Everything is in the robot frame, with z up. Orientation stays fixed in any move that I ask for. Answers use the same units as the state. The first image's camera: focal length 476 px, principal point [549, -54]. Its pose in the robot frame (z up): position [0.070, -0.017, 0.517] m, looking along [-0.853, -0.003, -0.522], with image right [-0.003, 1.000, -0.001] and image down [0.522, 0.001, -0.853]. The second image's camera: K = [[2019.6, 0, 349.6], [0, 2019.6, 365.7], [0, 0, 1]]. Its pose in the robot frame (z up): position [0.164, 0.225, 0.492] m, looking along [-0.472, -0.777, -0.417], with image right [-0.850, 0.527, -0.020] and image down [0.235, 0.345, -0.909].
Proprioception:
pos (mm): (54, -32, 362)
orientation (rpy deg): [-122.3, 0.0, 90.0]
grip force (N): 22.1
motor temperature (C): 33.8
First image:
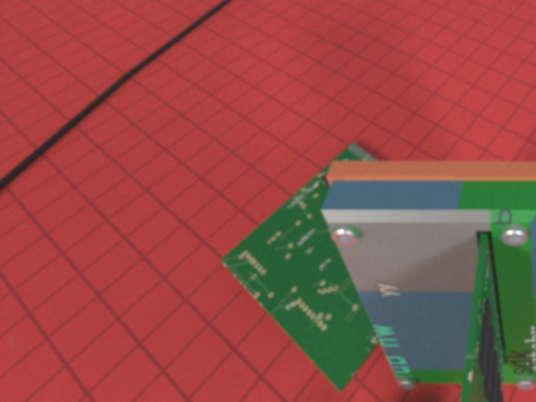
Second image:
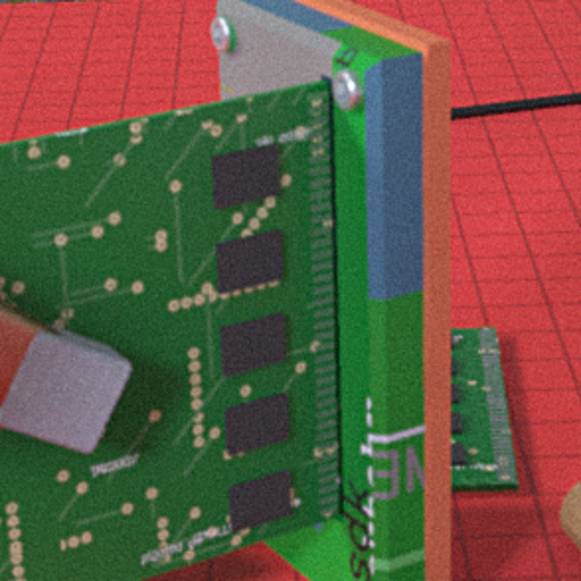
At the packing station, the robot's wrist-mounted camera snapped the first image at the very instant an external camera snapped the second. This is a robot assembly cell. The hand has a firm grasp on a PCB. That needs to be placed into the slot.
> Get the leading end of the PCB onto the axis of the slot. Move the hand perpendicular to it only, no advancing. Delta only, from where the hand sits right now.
(0, 0, 0)
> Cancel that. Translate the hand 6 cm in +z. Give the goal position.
(54, -32, 422)
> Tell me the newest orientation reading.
[-122.3, 0.0, 90.0]
